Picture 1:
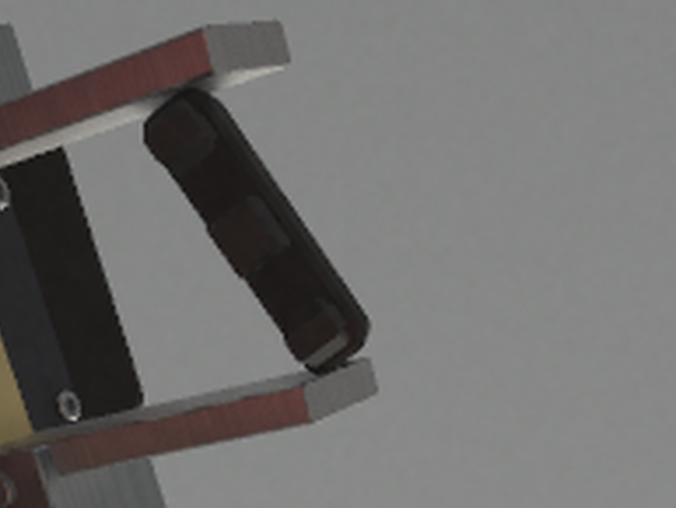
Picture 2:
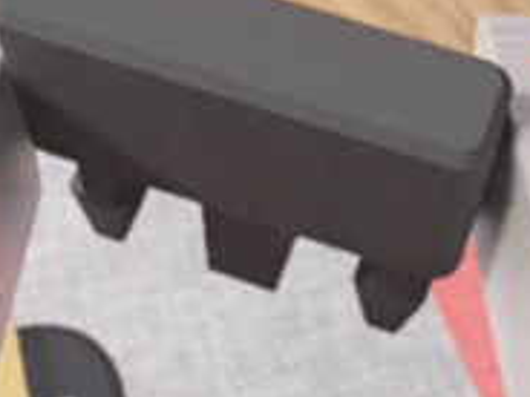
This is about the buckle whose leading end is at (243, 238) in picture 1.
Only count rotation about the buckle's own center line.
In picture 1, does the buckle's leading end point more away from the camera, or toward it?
Toward
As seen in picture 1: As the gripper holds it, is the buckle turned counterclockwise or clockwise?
Counterclockwise
